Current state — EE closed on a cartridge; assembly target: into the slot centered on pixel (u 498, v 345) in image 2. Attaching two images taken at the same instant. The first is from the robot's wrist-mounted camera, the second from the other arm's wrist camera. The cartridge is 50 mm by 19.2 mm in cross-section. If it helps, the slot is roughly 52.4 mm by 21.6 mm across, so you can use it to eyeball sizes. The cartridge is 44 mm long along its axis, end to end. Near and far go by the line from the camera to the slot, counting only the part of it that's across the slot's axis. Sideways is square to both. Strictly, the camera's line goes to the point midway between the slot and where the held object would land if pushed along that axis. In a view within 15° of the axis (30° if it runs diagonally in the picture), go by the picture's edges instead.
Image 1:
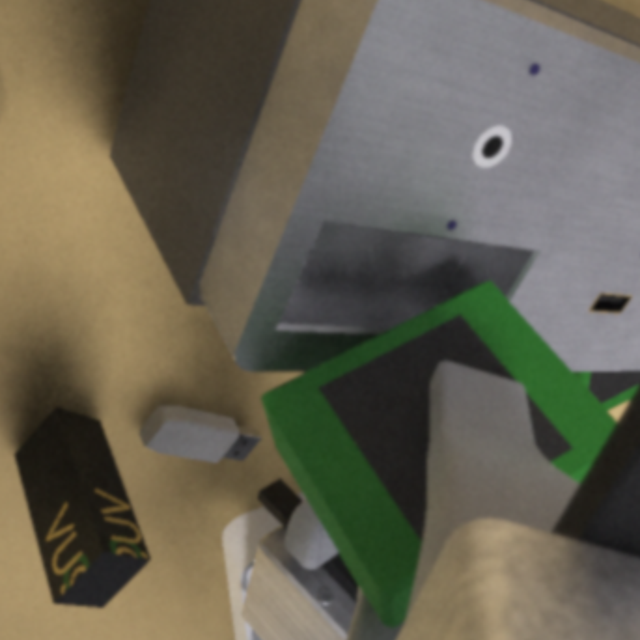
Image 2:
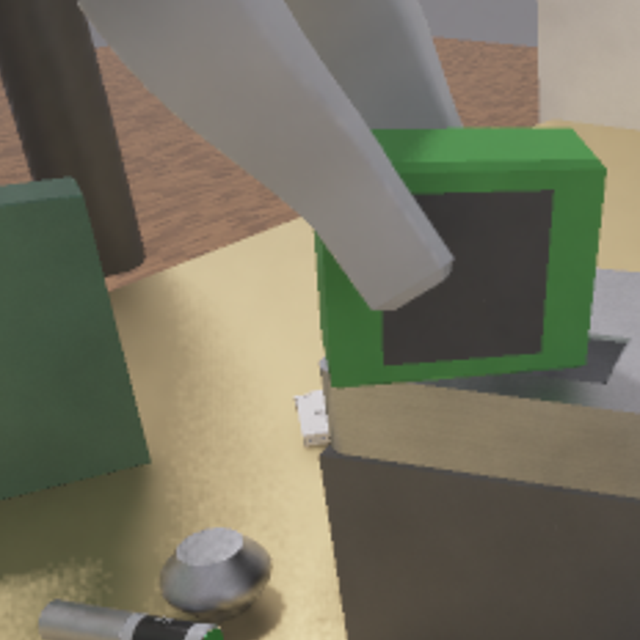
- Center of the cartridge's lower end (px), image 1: [379, 360]
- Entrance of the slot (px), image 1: [417, 287]
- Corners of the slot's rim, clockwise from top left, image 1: [325, 225], [536, 253], [487, 334], [281, 326]
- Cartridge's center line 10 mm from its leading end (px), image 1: [405, 396]
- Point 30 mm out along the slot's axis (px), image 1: [503, 392]
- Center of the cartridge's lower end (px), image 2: [453, 356]
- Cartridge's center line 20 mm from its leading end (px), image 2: [455, 266]
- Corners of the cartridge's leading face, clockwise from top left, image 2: [329, 344], [554, 327], [576, 367], [338, 388]
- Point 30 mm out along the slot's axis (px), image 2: [492, 210]
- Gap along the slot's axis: 3.9 mm
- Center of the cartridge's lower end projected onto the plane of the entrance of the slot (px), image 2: [454, 373]
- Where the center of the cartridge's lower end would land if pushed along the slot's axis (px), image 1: [369, 347]

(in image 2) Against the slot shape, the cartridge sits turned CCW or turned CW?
CCW

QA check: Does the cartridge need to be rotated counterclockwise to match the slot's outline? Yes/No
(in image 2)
No

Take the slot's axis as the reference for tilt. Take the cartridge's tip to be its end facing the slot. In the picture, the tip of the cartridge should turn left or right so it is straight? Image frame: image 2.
right

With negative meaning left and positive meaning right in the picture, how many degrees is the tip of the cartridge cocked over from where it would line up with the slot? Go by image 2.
-4°

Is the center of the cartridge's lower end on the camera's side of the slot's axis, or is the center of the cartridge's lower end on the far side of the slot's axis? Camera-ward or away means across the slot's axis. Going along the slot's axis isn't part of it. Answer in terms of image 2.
Camera's side

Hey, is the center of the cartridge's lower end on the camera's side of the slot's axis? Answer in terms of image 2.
Yes

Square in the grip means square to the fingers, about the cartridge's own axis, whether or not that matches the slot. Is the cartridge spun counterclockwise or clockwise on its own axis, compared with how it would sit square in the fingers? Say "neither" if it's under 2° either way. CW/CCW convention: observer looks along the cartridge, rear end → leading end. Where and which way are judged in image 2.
Counterclockwise

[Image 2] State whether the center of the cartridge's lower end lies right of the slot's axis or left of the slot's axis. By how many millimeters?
9.3 mm left

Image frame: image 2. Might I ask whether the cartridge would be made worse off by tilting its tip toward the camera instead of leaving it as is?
No
